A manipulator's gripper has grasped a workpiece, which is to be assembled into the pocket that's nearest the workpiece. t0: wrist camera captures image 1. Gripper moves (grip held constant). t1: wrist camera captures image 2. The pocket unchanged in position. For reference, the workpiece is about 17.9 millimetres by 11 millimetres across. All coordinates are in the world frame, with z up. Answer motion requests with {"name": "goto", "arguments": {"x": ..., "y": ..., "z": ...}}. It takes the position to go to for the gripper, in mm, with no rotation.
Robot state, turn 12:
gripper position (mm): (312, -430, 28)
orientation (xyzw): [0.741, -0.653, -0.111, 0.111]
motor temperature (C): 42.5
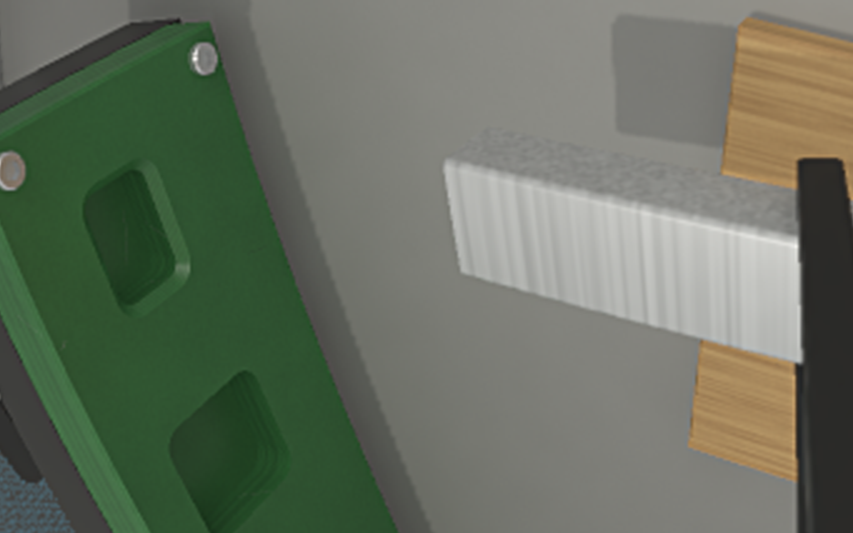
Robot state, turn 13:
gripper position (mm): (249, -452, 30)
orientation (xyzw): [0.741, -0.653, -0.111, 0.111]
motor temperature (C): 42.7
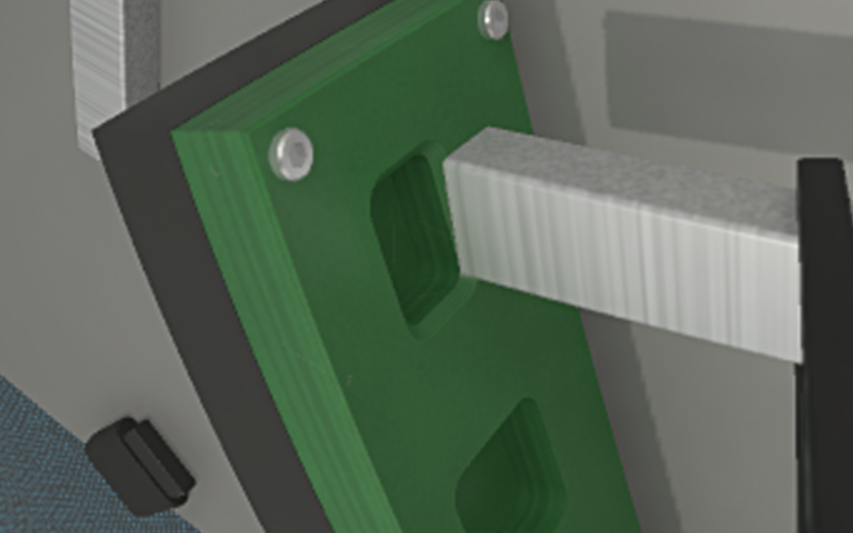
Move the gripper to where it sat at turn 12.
{"name": "goto", "arguments": {"x": 312, "y": -430, "z": 28}}
